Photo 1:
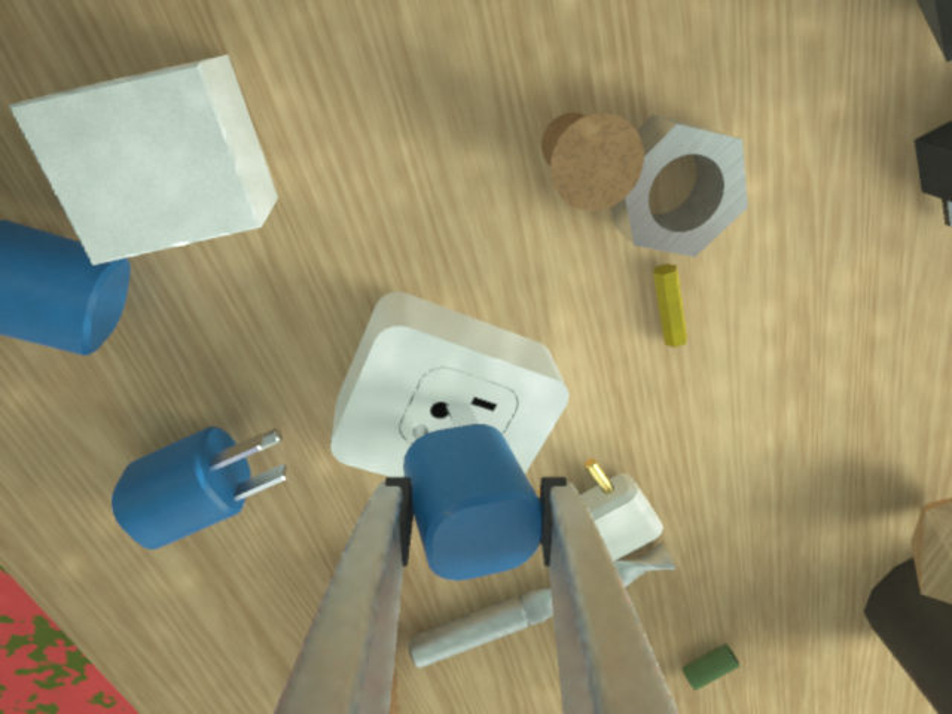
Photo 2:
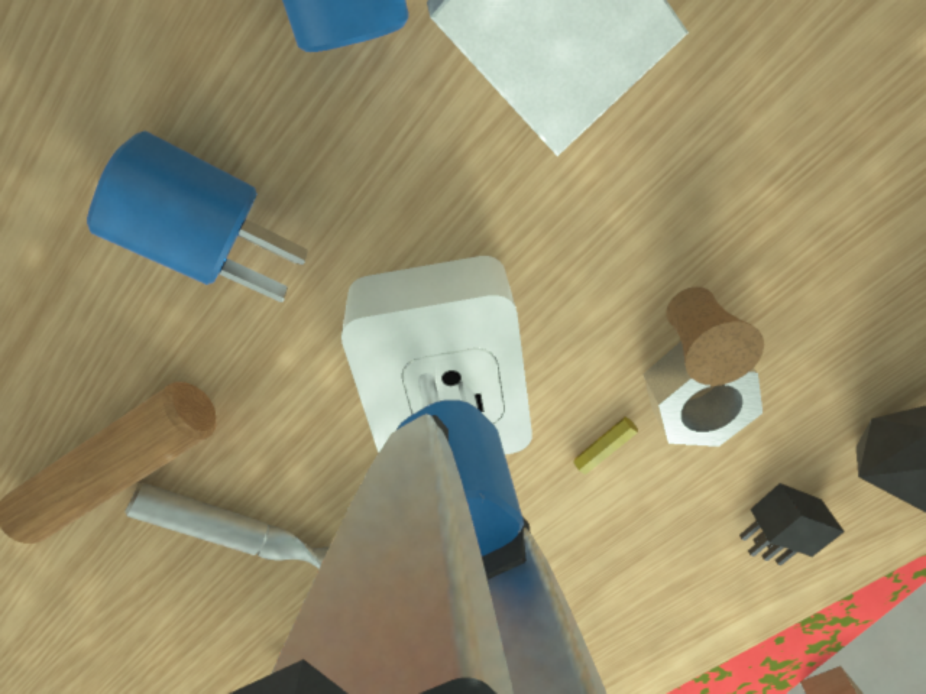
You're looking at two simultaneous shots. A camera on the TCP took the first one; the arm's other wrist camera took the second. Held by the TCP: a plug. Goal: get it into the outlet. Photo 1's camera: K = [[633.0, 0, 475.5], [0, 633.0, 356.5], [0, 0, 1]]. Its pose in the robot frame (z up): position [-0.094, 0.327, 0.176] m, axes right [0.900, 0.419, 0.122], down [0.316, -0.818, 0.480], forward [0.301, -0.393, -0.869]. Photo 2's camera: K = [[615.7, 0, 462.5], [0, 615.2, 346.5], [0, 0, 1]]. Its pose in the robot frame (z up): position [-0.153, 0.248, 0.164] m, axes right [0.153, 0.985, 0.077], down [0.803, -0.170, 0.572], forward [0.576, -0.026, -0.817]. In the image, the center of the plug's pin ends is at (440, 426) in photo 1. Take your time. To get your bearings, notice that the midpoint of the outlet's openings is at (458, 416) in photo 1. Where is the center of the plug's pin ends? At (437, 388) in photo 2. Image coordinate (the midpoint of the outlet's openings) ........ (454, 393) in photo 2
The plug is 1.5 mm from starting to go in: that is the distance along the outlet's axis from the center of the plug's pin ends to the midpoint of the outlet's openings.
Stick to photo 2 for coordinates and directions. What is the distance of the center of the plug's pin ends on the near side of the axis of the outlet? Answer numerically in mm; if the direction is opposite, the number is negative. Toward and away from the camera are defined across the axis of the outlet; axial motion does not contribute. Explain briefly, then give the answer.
Photo 2: tip at (437, 388), outlet at (454, 393)
Photo 1: tip at (440, 426), outlet at (458, 416)
Let g be the gap along the axis, d the offset away from photo 2's camera, and s the offset to the right in photo 2
s ≈ -4.8 mm
In photo 2 it looks -2.0 mm out along the axis: 0.64 g + 0.77 d + 0.02 s = -2.0
In photo 1 it looks -5.9 mm across the axis (right is positive): 0.78 d + 0.62 s = -5.9
Solving: g = 1.5 mm, d = -3.7 mm
Answer: 3.7
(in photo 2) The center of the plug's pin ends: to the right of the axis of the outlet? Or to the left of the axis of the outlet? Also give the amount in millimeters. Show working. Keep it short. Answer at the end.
Tip at (437, 388), outlet at (454, 393)
Gap along the axis ≈ 1.5 mm
Pushed straight in, it lands at (437, 385)
Its miss has a component of 16.3 px left
Scale that way ≈ 3.4 px/mm
Offset = 16.3 / 3.4 = 4.8 mm
Answer: 4.8 mm left
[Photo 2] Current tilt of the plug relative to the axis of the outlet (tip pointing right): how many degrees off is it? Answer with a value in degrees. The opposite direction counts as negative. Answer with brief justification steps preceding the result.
Tip at (437, 388)
10 mm back along its center line: (442, 414)
If it were straight, that would be at (439, 411)
The difference has a component of 3.3 px right
At about 3.61 px/mm, that's 3.3 / 3.61 = 0.9 mm
Its tail end leans asin(0.9 / 10) = 5° that way, so its tip points left
Answer: -5
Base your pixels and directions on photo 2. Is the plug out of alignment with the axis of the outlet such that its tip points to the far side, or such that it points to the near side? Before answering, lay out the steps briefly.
If it were straight, the plug would be seen about 39° from end-on
It's seen about 46° from end-on
Its tail end leans 46 - 39 = 7° to the far side, so its tip points to the near side
Answer: near side
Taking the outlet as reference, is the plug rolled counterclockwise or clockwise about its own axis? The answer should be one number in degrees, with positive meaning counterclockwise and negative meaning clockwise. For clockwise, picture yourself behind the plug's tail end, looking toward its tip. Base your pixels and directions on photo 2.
25
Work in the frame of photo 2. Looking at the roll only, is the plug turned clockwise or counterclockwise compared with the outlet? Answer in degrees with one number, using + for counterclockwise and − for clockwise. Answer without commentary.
25
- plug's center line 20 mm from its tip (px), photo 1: (457, 468)
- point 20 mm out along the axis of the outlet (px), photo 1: (466, 458)
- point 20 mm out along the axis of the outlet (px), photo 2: (459, 440)
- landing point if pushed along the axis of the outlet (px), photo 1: (439, 424)
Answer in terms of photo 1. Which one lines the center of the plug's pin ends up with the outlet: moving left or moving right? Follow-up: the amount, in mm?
5.8 mm right
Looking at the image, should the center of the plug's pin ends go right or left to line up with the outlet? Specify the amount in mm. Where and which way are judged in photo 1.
5.8 mm right
